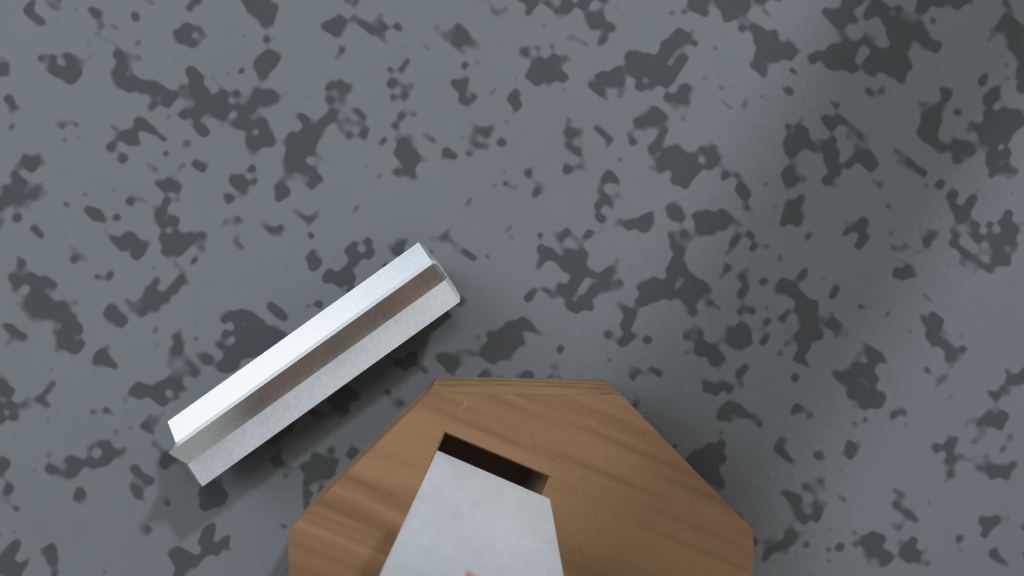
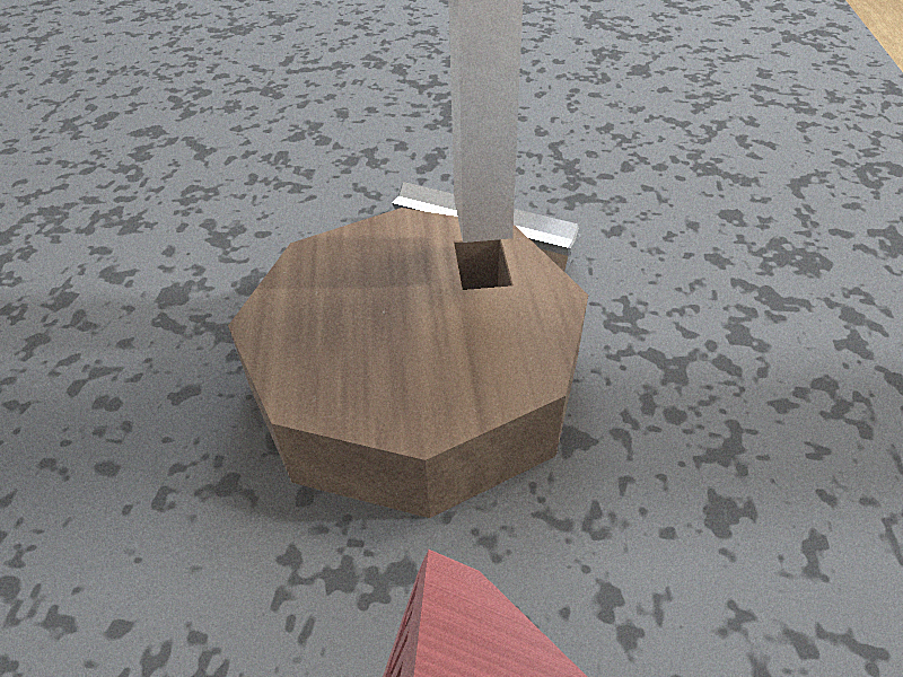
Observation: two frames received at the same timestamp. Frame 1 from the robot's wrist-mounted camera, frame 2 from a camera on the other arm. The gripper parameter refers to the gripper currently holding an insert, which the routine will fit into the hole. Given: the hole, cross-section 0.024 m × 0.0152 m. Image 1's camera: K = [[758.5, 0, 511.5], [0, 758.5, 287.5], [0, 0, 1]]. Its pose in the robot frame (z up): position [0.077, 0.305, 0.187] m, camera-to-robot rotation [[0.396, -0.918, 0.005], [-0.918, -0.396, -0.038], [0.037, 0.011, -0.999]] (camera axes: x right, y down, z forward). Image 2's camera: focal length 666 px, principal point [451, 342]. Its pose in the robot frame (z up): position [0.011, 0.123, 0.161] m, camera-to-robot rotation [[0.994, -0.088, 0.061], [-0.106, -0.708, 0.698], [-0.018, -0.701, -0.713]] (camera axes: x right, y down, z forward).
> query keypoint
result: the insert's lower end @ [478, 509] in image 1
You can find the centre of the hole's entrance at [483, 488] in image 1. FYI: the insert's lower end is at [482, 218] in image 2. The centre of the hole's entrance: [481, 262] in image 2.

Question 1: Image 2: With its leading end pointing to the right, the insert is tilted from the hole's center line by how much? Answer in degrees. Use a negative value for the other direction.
0.6

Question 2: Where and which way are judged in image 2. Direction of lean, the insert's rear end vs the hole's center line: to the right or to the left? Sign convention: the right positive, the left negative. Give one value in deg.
-0.6

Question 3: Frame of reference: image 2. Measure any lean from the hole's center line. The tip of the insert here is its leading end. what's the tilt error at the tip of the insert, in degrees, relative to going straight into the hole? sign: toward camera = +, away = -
+2.1°

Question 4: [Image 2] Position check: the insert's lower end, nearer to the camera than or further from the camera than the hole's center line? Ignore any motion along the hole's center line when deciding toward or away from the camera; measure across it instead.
Further

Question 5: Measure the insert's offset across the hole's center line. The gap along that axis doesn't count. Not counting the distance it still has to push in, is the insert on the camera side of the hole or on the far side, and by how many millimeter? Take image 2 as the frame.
On the far side, 1 mm.
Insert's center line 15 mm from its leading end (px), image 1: [474, 535]
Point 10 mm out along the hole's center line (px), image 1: [482, 502]
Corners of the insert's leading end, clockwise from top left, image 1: [437, 450], [549, 498], [519, 569], [406, 520]
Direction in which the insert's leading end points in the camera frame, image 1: [0.00, 0.00, 1.00]
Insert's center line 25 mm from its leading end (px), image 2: [482, 141]
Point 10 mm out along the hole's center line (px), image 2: [482, 237]
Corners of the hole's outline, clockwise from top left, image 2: [453, 241], [499, 238], [511, 285], [462, 289]
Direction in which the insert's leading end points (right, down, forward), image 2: [0.03, 0.73, 0.69]
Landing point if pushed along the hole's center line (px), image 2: [481, 260]
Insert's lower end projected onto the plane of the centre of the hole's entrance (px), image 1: [478, 486]

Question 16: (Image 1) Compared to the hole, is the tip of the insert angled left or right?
Right.
